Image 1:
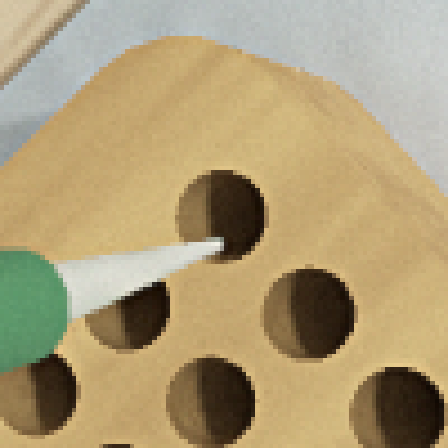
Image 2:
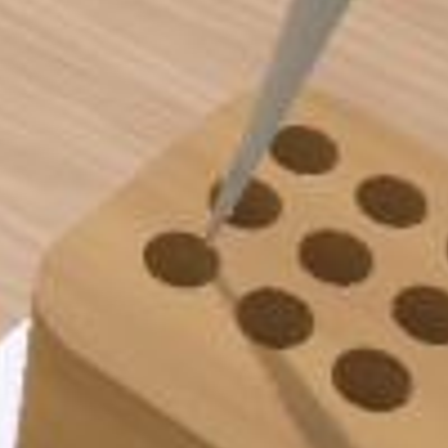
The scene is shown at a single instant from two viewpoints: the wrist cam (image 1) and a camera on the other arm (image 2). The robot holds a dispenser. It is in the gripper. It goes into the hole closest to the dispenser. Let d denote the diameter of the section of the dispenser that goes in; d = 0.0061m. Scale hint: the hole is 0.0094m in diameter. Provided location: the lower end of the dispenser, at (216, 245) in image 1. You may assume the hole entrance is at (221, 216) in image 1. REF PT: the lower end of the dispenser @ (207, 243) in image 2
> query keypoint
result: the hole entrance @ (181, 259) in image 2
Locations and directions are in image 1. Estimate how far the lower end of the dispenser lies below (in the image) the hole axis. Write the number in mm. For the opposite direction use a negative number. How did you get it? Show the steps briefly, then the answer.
Tip at (216, 245), hole at (221, 216)
Gap along the axis ≈ 2.4 mm
Pushed straight in, it lands at (222, 245)
Its miss has a component of 28.2 px down in the image
Scale that way ≈ 10.04 px/mm
Offset = 28.2 / 10.04 = 2.8 mm
Answer: 2.8

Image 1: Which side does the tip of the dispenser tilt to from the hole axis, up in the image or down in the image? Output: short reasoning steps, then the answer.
Tip at (216, 245)
30 mm back along its center line: (95, 282)
If it were straight, that would be at (134, 244)
The difference has a component of 37.4 px down in the image
At about 11.37 px/mm, that's 37.4 / 11.37 = 3.3 mm
Its tail end leans asin(3.3 / 30) = 6° that way, so its tip points up in the image
Answer: Up
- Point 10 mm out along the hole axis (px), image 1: (196, 215)
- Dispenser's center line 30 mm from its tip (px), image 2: (287, 69)
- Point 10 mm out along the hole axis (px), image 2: (194, 198)
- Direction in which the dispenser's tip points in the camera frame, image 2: [-0.25, 0.65, 0.72]
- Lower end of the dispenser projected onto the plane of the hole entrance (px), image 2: (204, 257)
